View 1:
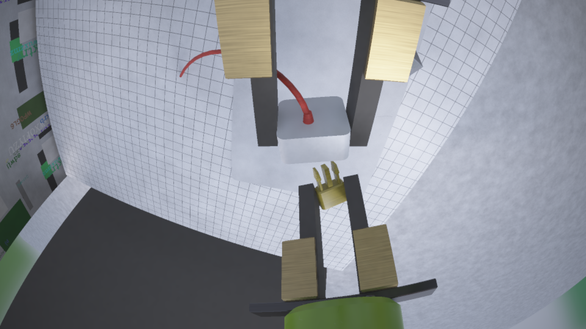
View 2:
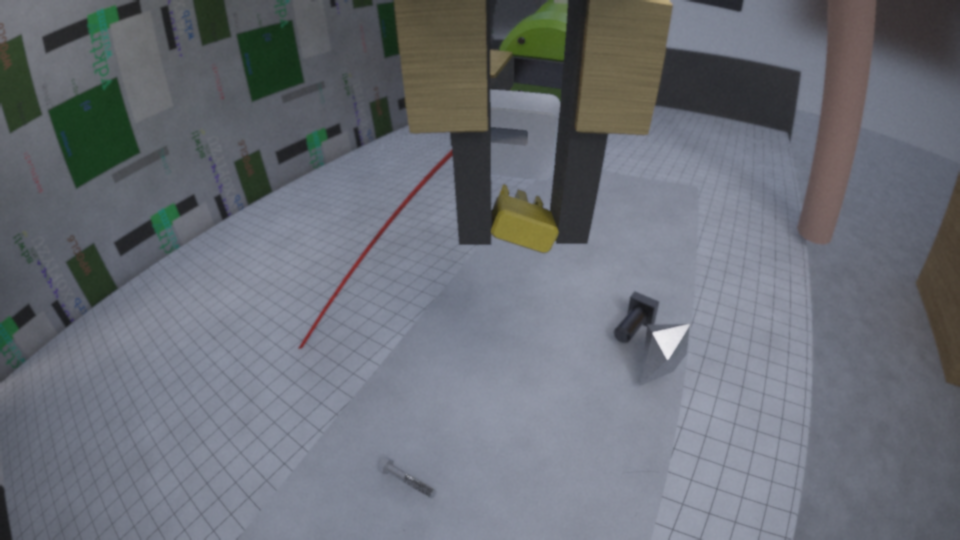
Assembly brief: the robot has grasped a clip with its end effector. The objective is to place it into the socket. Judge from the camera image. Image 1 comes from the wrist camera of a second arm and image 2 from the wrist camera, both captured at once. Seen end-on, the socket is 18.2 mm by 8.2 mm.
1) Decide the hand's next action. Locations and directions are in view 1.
Tilt the clip's tail end 11° to the left and 18° away from the viewer, pivoting on its tip. Twist it 18° anticlockwise, as seen from its tail end. Move the clip 9 mm to the left and 11 mm toward the viewer. Then push it straight in.
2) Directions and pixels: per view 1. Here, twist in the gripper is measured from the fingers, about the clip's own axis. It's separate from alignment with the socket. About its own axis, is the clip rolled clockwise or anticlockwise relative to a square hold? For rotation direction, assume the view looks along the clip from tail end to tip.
Clockwise
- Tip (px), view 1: (324, 166)
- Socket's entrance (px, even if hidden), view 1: (310, 146)
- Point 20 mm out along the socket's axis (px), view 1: (311, 168)
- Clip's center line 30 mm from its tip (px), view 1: (332, 198)
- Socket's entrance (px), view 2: (507, 136)
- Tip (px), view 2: (518, 198)
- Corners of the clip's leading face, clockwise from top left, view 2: (502, 183), (540, 196), (533, 213), (496, 200)
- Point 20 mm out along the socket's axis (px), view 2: (500, 160)
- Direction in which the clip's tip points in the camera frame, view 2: [0.01, -0.49, 0.87]
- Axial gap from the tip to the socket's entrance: 31 mm
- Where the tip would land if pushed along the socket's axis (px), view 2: (527, 158)
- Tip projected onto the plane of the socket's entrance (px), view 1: (323, 133)
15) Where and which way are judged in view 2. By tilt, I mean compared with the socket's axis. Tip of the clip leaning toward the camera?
No
